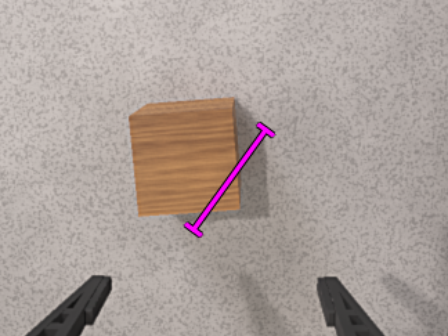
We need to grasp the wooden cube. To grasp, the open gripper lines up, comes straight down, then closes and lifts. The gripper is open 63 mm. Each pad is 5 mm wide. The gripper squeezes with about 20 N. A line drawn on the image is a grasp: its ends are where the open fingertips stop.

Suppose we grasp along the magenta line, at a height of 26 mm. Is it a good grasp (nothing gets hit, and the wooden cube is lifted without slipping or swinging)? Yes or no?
No
